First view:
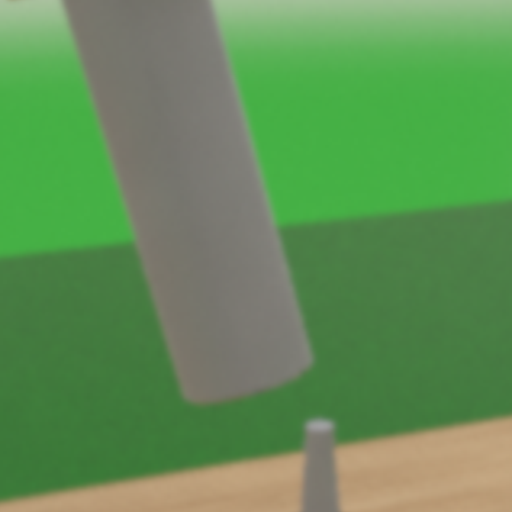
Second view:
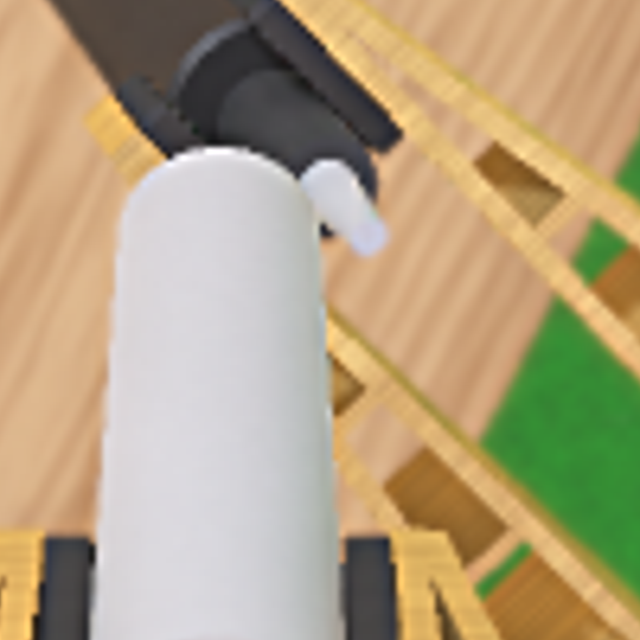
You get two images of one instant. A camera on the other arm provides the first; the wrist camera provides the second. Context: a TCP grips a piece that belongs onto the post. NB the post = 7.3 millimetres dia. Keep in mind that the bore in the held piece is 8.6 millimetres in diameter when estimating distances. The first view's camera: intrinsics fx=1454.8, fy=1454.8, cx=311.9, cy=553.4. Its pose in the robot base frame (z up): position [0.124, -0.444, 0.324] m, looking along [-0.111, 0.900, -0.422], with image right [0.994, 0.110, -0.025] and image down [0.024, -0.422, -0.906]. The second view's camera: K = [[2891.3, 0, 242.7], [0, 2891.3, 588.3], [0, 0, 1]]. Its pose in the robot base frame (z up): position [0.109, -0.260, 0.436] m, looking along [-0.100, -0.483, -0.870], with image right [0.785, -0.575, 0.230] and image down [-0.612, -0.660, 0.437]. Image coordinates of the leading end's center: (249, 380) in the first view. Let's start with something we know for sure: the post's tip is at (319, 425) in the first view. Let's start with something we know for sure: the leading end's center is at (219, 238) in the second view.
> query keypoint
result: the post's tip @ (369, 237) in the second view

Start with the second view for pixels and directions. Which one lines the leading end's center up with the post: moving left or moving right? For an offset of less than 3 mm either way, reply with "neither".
Right
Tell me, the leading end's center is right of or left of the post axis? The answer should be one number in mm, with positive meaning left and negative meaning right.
9
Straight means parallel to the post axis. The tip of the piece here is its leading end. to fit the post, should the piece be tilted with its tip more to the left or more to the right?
left
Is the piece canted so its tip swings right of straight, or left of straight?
Right
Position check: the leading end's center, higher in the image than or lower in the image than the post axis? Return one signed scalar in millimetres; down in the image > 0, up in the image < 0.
-1
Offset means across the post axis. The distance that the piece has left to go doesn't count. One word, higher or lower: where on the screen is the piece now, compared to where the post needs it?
higher
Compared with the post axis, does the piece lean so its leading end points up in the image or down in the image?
Up
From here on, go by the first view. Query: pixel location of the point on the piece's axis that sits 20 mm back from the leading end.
(180, 148)
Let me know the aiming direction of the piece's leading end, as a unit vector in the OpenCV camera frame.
[0.26, 0.90, 0.34]
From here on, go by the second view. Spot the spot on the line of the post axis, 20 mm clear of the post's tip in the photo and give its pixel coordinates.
(475, 361)
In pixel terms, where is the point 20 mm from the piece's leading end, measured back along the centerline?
(218, 412)
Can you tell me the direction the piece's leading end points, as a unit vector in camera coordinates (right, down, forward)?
[0.00, -0.54, 0.84]
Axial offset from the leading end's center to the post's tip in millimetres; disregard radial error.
2 mm
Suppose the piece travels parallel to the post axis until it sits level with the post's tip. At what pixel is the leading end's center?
(212, 229)
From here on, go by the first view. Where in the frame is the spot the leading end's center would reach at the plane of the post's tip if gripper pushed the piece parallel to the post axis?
(249, 397)
